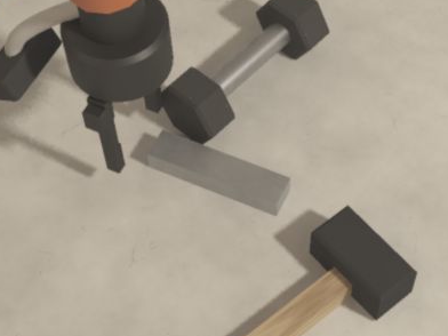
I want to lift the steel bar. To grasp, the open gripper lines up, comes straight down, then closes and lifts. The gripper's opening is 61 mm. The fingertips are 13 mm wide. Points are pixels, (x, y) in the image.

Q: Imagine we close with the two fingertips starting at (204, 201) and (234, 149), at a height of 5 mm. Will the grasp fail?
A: No.
